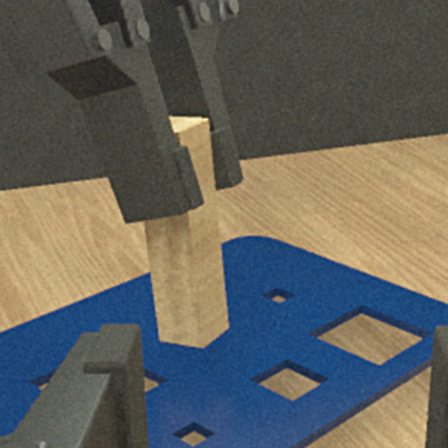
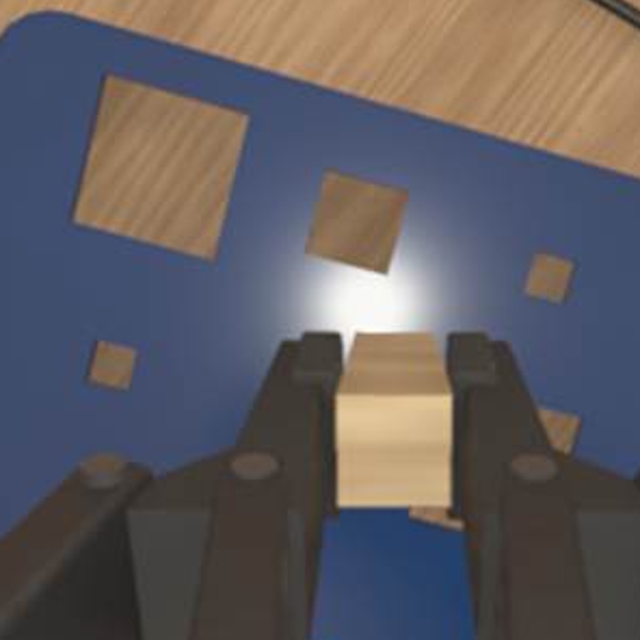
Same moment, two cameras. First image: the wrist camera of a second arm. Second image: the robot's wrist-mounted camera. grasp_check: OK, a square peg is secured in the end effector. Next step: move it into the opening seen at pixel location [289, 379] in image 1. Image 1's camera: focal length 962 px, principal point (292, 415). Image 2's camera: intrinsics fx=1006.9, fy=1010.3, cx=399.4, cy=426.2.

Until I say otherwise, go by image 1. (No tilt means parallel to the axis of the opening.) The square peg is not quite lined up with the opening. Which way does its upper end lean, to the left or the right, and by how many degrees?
To the left, 5°
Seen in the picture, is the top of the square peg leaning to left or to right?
left
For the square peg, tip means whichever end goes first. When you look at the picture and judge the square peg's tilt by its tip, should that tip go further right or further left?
The tip should go further left.
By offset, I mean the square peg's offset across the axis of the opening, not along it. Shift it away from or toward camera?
Toward
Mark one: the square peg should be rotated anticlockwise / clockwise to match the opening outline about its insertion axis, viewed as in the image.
clockwise
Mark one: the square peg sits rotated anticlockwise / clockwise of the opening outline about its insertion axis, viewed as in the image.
anticlockwise
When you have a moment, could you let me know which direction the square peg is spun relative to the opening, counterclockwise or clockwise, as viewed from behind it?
Counterclockwise
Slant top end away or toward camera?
toward
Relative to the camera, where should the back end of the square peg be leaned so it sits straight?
Toward the camera
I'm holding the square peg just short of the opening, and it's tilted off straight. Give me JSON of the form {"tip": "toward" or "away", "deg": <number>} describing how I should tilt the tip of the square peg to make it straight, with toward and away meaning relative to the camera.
{"tip": "away", "deg": 4}
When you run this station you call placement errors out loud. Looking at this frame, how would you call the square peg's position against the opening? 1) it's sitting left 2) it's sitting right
1
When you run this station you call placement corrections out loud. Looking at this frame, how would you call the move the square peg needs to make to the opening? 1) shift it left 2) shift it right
2
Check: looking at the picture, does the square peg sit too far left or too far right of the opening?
Too far left
